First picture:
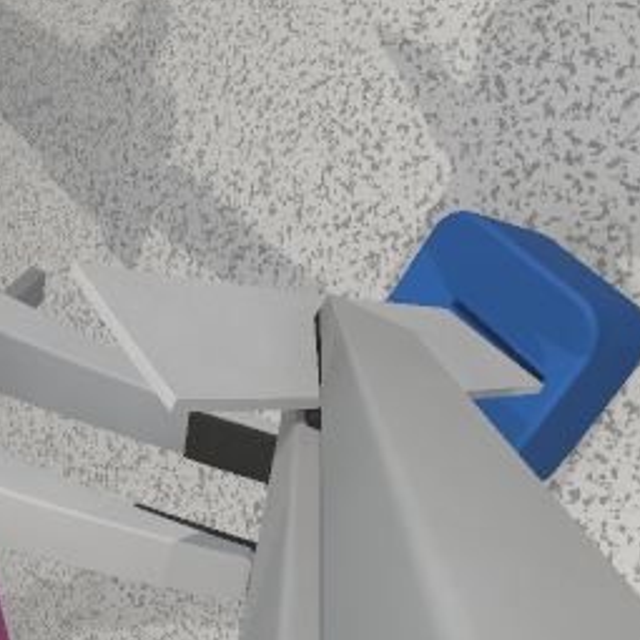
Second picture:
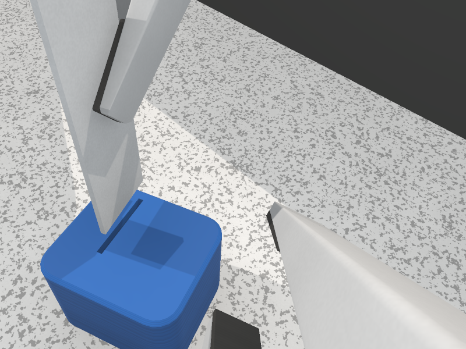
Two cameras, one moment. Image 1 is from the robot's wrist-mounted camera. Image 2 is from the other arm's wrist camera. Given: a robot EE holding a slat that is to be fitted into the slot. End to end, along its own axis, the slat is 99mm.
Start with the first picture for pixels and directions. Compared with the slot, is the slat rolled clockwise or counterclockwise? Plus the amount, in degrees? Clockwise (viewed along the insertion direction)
4 degrees counterclockwise
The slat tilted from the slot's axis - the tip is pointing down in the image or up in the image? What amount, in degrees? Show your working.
Tip at (491, 349)
50 mm back along its center line: (352, 345)
If it were straight, that would be at (355, 345)
The difference has a component of 0.4 px down in the image
At about 5.71 px/mm, that's 0.4 / 5.71 = 0.1 mm
Its rear end leans asin(0.1 / 50) = 0° that way
So: 0 degrees
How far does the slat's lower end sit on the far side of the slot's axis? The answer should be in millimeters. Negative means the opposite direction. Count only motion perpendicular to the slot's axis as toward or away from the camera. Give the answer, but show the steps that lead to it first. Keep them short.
The first picture: tip at (491, 349), slot at (496, 340)
The second picture: tip at (123, 205), slot at (121, 224)
Let g be the gap along the axis, d the offset away from the first picture's camera, and s the offset downward in the first picture
s ≈ 2.1 mm
In the first picture it looks 1.1 mm out along the axis: 0.47 g + 0.88 d - 0.01 s = 1.1
In the second picture it looks 7.5 mm out along the axis: 0.62 g - 0.78 d - 0.1 s = 7.5
Solving: g = 8.4 mm, d = -3.2 mm
So: -3.2
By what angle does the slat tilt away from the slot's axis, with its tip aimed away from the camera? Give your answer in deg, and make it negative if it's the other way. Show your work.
If it were straight, the slat would be seen about 28° from end-on
It's seen about 29° from end-on
Its rear end leans 29 - 28 = 1° farther from the camera, so its tip points closer to the camera
So: -1
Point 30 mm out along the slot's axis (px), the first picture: (428, 337)
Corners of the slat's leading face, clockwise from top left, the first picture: (447, 308), (544, 385), (539, 393), (442, 316)
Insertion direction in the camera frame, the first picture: [0.68, 0.21, 0.71]
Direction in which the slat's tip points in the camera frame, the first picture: [0.69, 0.21, 0.70]
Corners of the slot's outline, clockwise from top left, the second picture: (138, 198), (143, 200), (101, 253), (96, 251)
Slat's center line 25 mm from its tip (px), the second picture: (114, 163)
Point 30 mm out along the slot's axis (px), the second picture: (109, 176)
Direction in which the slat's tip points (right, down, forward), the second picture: [-0.05, 0.68, 0.73]
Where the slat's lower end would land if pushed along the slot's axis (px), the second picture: (126, 217)
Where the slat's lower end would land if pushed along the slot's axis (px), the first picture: (508, 349)
